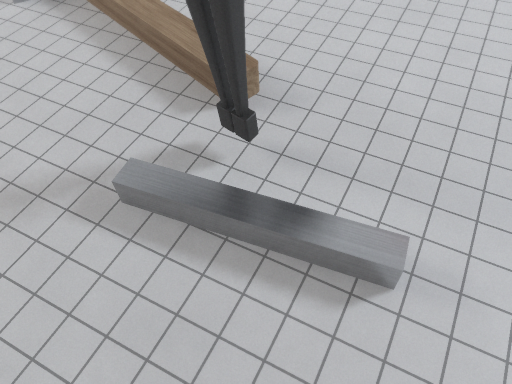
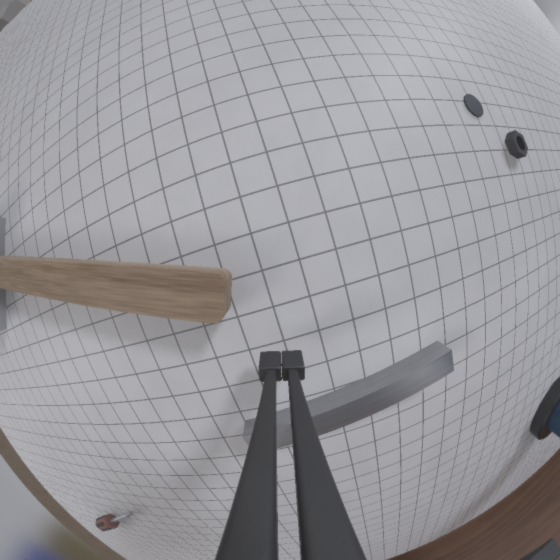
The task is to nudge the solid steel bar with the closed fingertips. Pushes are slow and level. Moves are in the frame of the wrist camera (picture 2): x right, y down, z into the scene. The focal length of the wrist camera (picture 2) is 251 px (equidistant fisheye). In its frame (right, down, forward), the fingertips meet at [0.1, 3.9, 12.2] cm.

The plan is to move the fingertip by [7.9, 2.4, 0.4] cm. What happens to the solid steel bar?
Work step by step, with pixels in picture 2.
The push goes from [281, 357] to [413, 385].
In picture 2, it goes mostly right.
The center of mass is at [352, 403]. Projected to the push's height, it's at [354, 407].
The push's line passes above the center of mass.
Pushing right, above the center of mass, turns it clockwise.
Answer: It slides, and turns clockwise by about 15° (seen from above).
